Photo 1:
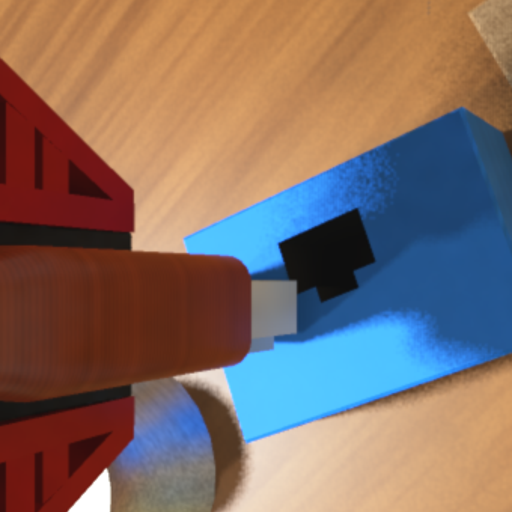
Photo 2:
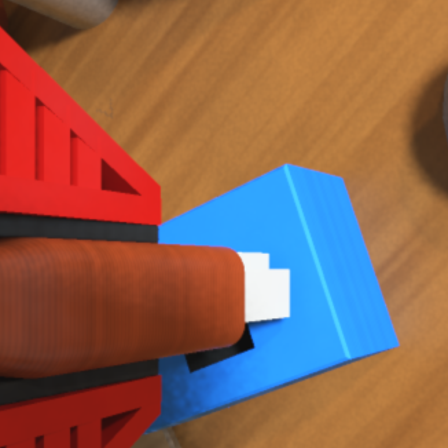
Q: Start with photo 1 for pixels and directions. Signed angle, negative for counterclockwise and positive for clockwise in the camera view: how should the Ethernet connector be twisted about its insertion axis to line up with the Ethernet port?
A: -20.3°
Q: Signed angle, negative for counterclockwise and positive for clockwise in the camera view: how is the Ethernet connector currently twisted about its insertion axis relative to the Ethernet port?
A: 20.3°
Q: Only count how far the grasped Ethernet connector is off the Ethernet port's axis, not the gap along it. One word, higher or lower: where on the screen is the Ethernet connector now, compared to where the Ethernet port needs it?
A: lower
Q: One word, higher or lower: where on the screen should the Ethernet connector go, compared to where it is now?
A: higher
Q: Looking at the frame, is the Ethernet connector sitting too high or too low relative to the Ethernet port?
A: Too low
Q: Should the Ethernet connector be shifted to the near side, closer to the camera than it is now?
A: Yes
